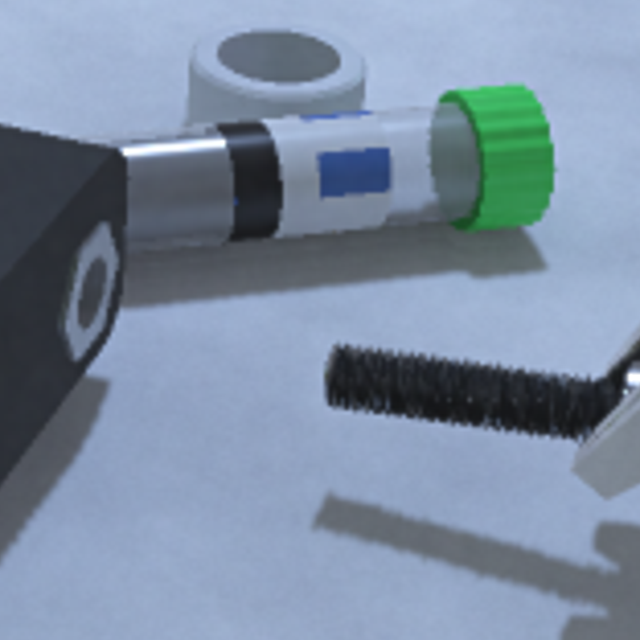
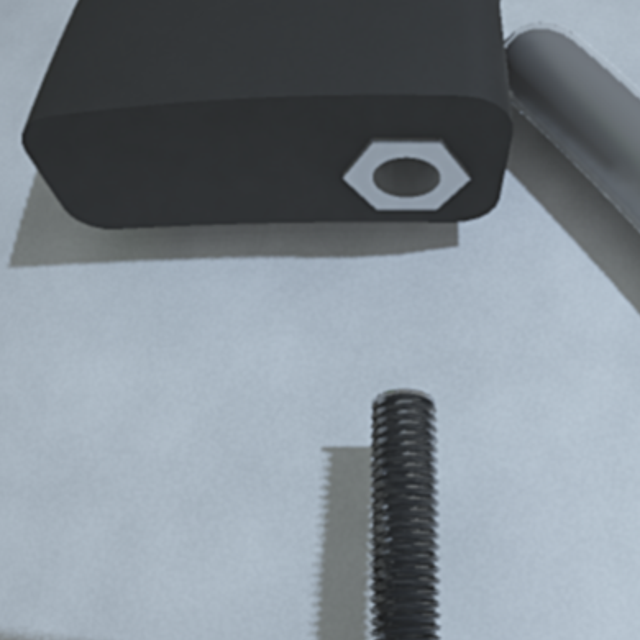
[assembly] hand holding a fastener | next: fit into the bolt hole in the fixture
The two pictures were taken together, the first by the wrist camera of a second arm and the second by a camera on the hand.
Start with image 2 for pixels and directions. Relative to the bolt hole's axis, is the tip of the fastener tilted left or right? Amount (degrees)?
left, 1°
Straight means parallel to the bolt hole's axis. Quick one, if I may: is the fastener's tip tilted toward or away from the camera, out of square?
Away
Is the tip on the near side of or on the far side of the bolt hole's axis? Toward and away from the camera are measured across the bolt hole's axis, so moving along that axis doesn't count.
far side
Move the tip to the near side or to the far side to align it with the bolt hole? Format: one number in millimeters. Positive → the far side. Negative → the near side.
-4.4
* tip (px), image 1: [332, 374]
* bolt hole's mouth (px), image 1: [92, 292]
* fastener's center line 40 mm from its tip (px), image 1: [605, 412]
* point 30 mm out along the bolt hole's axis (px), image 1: [282, 337]
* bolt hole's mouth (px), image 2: [406, 178]
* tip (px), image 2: [403, 401]
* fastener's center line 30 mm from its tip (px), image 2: [405, 601]
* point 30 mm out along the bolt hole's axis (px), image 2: [404, 341]
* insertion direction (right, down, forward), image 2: [0.00, -0.94, 0.34]
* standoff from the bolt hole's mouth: 38.0 mm
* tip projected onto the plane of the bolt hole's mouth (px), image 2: [406, 193]
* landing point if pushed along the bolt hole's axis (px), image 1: [91, 318]
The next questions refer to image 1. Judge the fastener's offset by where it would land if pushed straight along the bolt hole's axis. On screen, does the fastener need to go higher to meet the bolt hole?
Yes
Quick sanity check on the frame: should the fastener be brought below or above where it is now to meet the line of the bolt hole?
Above
